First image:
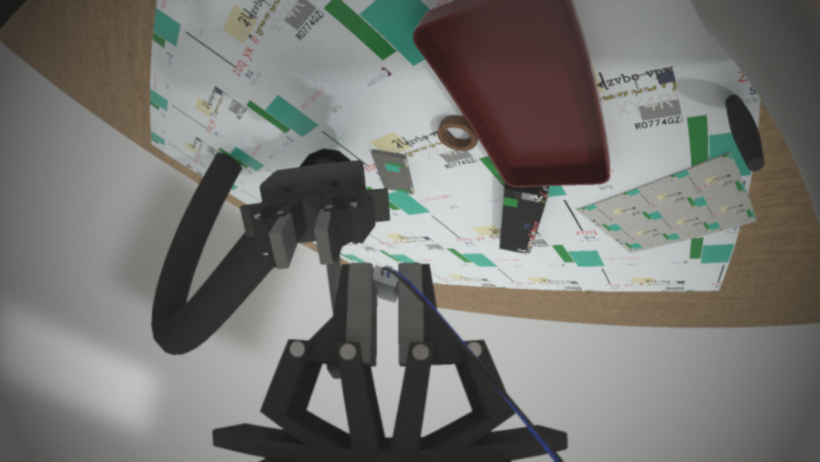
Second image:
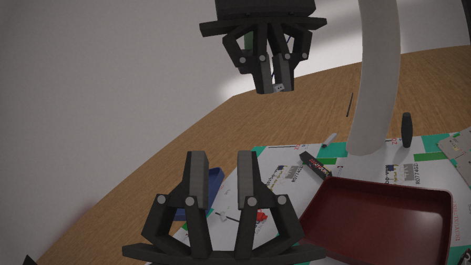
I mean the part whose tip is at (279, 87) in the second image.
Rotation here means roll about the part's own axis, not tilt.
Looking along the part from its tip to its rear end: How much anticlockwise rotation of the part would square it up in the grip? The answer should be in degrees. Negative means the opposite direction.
-19
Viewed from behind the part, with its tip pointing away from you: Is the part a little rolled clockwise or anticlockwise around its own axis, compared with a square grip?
clockwise
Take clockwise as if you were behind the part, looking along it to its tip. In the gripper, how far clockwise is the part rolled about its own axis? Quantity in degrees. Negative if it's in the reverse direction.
+19
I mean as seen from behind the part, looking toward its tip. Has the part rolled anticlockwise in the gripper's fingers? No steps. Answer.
no
